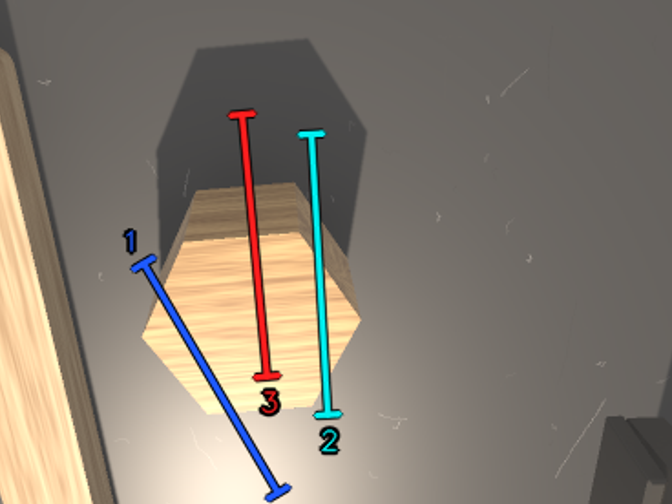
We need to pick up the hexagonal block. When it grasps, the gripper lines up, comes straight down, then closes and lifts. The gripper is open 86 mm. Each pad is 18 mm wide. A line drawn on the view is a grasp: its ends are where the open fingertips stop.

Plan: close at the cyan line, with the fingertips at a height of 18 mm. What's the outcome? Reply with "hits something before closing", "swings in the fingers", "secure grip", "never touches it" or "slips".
secure grip
